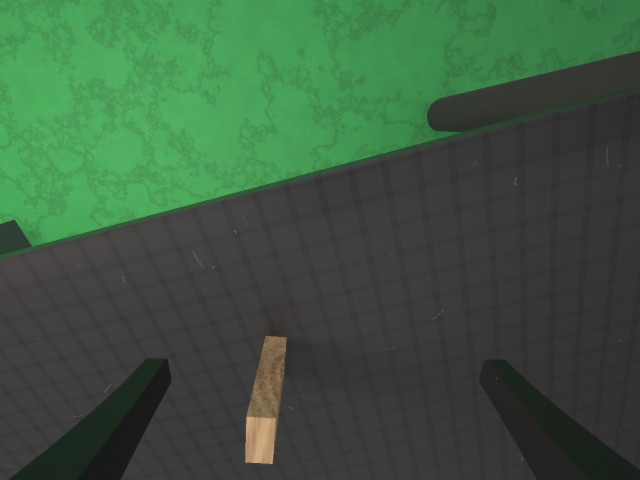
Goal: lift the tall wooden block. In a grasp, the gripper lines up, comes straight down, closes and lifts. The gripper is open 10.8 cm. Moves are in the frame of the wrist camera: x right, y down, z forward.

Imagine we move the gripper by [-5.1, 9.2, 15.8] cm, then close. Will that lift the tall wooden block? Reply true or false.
true
